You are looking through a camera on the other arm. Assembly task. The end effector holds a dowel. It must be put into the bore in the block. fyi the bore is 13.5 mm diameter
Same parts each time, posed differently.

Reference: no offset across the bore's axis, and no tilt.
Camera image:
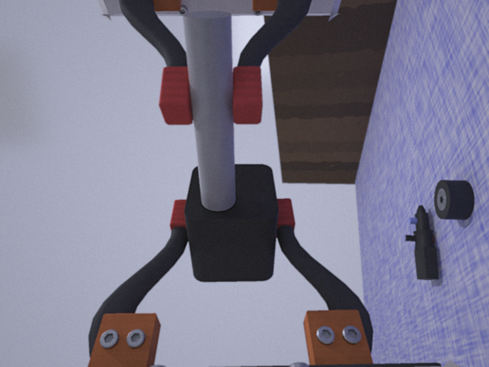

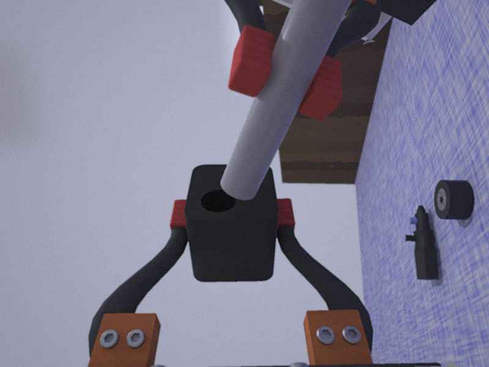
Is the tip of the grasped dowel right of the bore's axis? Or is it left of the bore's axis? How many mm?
Right, 7.2 mm

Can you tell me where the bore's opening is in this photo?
(218, 200)

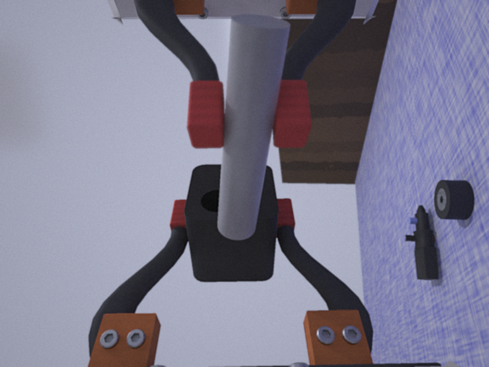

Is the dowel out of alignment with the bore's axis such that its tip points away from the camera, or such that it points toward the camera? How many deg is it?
Away, 3°

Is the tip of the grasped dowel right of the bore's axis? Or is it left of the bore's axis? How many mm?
Right, 6.0 mm

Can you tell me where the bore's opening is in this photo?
(218, 200)

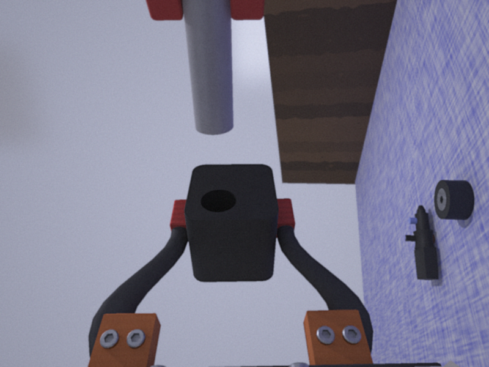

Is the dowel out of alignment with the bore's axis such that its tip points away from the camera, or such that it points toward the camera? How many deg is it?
0°

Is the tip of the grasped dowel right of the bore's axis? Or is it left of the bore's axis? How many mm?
Right, 0.1 mm

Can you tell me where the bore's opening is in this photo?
(218, 200)

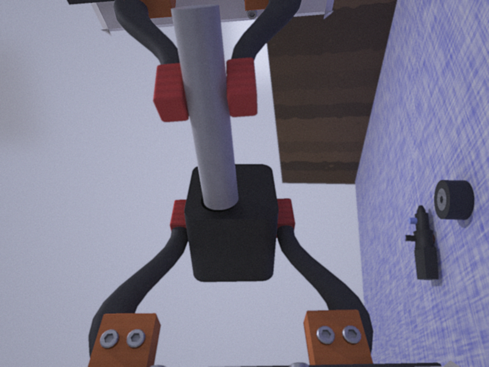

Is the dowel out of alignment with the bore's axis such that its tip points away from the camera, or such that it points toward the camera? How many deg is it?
Toward, 4°

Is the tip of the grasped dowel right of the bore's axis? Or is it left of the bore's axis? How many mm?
Right, 1.0 mm

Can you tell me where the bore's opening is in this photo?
(218, 200)

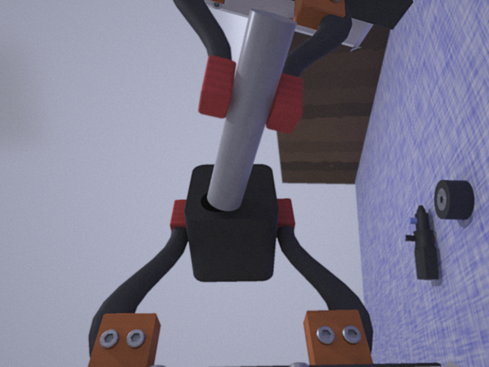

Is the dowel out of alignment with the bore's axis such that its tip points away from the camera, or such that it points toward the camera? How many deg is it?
0°

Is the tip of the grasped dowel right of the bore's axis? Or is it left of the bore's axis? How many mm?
Right, 2.1 mm

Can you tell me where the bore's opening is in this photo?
(218, 200)

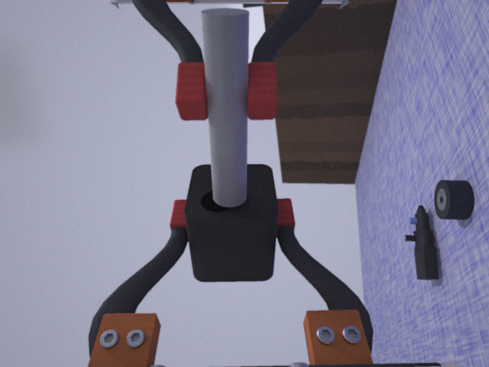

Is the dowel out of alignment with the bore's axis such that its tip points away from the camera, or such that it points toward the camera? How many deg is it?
0°

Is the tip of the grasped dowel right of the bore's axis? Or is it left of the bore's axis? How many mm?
Right, 4.3 mm

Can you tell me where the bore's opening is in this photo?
(218, 200)

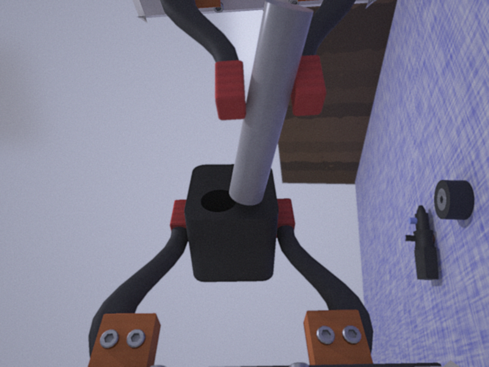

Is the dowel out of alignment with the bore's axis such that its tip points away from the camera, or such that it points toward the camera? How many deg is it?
Away, 1°

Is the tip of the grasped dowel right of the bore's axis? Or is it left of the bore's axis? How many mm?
Right, 10.3 mm

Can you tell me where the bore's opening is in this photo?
(218, 200)
